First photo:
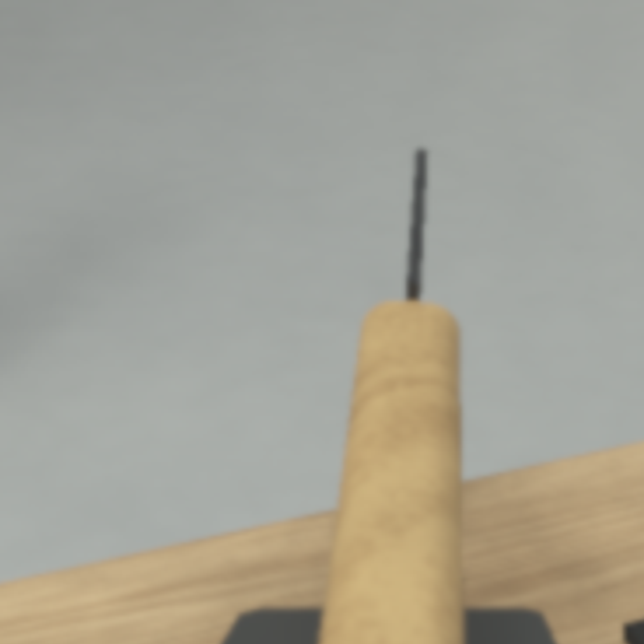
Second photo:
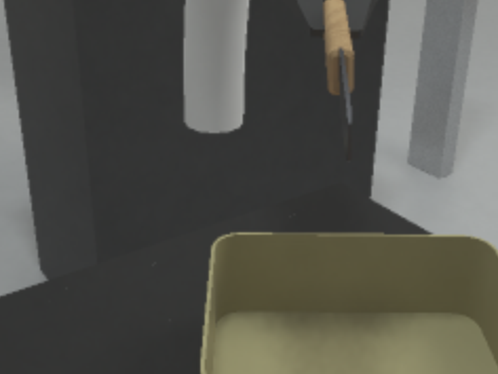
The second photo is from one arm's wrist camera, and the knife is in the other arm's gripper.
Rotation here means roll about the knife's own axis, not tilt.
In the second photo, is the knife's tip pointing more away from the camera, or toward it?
Toward

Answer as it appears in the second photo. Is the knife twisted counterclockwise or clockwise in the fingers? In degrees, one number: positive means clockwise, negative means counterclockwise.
-4

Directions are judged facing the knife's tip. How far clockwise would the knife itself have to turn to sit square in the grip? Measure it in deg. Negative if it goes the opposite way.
+4

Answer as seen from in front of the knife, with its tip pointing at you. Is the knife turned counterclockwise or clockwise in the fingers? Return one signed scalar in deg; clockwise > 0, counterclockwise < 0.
-4
